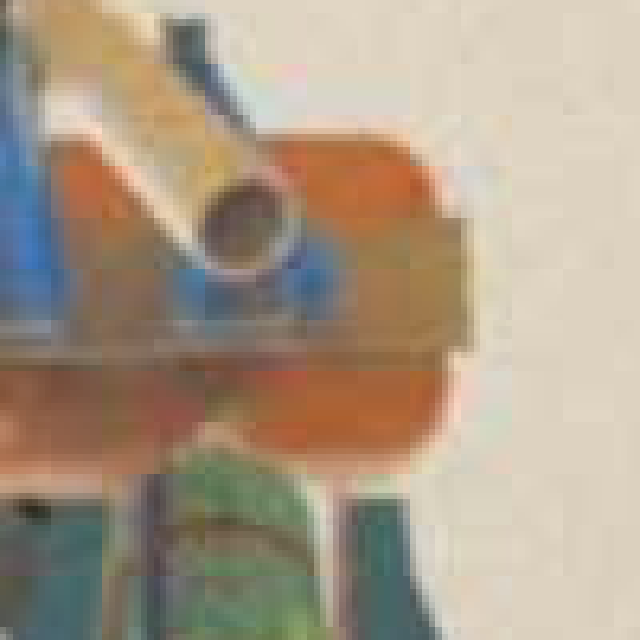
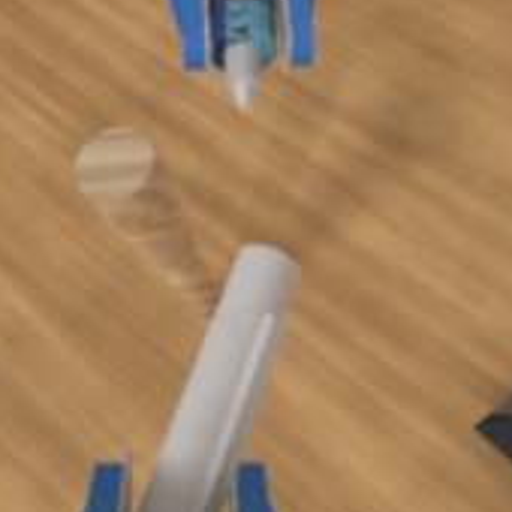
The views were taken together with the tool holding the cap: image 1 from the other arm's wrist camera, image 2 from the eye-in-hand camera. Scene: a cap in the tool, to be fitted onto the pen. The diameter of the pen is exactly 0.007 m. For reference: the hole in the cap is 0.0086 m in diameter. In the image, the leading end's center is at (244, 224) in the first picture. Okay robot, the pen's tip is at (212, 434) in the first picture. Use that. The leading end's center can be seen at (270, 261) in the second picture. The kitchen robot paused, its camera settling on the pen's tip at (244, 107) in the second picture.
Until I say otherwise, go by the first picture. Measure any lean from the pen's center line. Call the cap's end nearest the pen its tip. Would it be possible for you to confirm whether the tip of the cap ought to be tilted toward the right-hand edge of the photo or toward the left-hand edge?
It ought to be tilted toward the left-hand edge.
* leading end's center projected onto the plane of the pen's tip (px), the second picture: (263, 115)
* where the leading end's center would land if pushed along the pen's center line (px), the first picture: (260, 404)
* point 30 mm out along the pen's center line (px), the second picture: (248, 252)
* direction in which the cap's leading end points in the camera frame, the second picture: [0.36, -0.77, 0.53]
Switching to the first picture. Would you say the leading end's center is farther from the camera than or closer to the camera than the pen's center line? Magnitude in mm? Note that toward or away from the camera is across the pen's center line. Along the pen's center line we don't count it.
2.1 mm closer
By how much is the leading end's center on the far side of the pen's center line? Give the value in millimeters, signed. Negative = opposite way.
-2.1
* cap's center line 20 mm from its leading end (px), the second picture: (230, 368)
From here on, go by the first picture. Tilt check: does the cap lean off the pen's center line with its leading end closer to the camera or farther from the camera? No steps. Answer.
farther
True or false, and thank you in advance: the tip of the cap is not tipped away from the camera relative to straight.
False
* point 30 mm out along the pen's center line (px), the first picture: (204, 252)
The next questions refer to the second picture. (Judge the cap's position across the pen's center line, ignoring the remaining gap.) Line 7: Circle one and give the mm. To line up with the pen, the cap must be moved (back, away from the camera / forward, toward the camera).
Forward, toward the camera, 2.6 mm
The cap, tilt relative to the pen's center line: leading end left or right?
right
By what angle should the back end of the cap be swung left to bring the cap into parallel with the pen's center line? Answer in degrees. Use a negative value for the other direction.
-21
